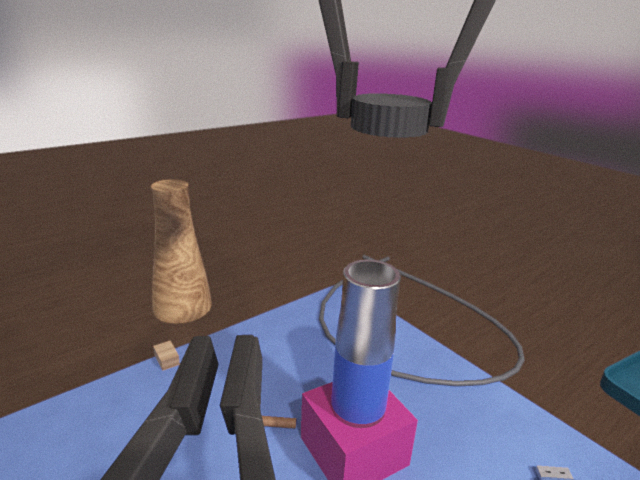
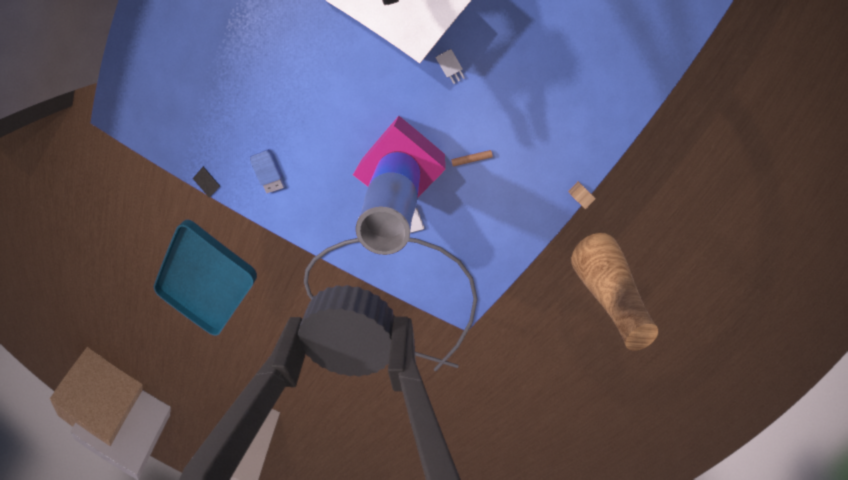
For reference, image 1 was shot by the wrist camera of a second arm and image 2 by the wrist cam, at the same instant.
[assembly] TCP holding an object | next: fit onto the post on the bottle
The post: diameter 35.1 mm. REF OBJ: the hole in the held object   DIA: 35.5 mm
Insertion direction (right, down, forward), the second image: [0.03, -0.51, 0.86]
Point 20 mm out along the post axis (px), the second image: (378, 248)
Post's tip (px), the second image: (382, 232)
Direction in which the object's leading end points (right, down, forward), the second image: [0.03, -0.51, 0.86]
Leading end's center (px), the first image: (389, 128)
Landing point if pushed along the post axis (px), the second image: (378, 223)
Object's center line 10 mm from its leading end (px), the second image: (347, 337)
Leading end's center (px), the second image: (351, 321)
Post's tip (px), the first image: (372, 272)
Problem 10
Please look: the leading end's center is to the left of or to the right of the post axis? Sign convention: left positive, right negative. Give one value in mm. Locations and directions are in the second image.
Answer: 3.9
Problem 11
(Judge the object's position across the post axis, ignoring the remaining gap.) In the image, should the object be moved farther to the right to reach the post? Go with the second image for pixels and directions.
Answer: Yes
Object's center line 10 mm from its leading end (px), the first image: (391, 108)
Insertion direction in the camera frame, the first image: [-0.04, 0.90, 0.43]
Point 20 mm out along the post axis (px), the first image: (375, 243)
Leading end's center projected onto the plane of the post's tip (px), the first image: (373, 278)
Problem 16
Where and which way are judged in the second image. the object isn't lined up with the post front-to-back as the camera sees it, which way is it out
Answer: forward, toward the camera
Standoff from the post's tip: 89.3 mm
